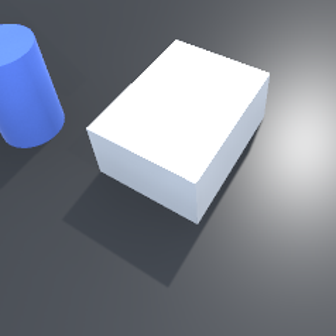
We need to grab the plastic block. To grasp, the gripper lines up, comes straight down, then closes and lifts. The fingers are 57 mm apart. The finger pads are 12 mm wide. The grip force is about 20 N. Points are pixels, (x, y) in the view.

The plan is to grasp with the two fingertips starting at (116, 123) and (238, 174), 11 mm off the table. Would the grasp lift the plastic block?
Yes.
